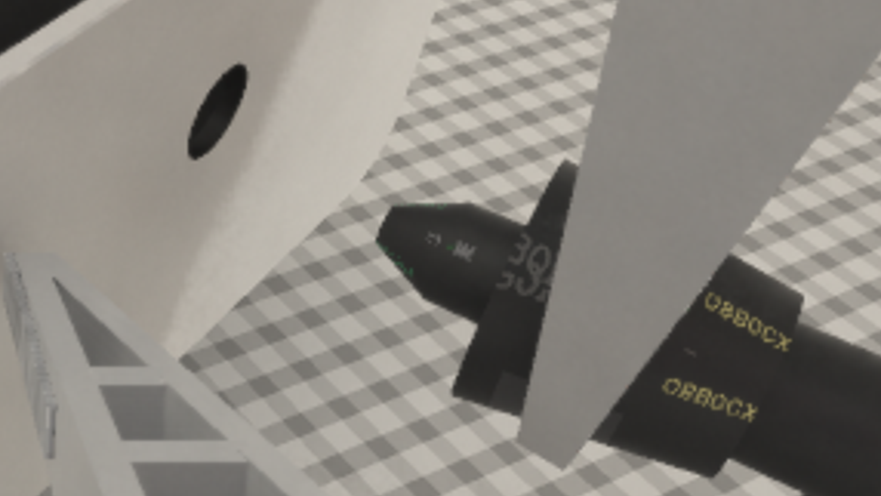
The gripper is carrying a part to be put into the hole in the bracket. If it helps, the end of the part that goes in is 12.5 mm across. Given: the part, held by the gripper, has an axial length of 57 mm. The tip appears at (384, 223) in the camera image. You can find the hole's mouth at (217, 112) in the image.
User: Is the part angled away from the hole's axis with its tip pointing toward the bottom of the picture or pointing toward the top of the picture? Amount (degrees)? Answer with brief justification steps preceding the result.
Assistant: Tip at (384, 223)
50 mm back along its center line: (861, 433)
If it were straight, that would be at (848, 465)
The difference has a component of 34.9 px toward the top of the picture
At about 9.98 px/mm, that's 34.9 / 9.98 = 3.5 mm
Its tail end leans asin(3.5 / 50) = 4° that way, so its tip points toward the bottom of the picture
Final answer: 4° down
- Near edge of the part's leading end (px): (382, 222)
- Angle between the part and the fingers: 89°
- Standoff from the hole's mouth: 23.5 mm
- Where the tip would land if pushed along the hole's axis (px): (211, 133)
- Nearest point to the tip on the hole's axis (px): (393, 201)
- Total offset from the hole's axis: 3.4 mm
